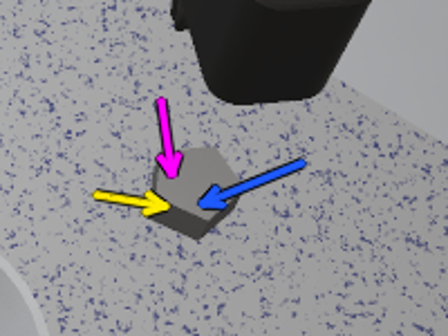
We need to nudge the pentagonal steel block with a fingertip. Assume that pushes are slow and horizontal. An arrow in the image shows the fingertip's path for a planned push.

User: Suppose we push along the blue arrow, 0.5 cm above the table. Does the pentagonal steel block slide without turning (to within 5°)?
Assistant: No.

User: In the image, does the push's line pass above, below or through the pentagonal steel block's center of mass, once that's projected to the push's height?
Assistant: Below it

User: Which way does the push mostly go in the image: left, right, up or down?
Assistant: left
